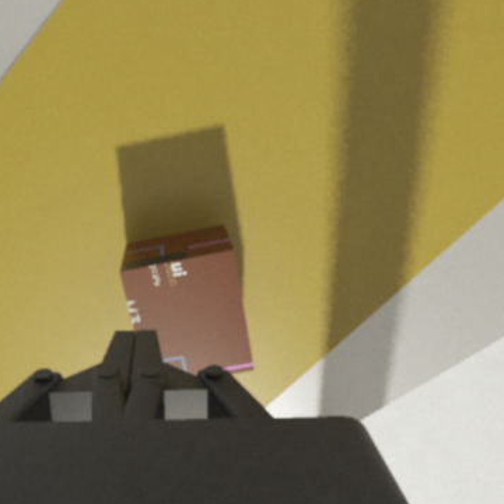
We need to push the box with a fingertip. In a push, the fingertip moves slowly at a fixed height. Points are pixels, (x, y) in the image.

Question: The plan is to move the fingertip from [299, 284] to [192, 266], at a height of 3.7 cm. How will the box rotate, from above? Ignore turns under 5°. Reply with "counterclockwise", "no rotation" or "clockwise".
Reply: counterclockwise
